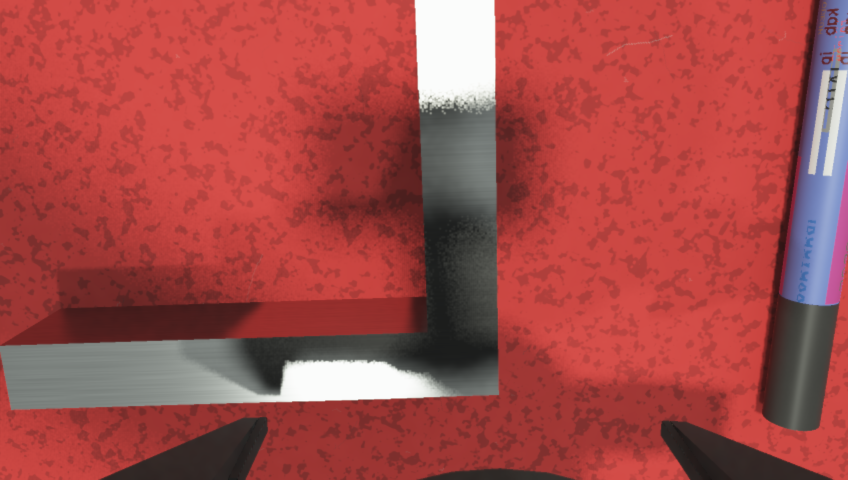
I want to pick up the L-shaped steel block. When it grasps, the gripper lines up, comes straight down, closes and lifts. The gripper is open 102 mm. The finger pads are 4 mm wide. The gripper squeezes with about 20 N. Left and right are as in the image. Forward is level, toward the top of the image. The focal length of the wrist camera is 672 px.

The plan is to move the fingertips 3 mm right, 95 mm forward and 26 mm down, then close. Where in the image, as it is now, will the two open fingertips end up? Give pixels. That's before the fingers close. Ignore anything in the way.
(281, 48) and (665, 51)

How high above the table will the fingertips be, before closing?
17 mm

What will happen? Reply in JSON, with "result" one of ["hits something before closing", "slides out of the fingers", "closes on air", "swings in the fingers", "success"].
{"result": "swings in the fingers"}
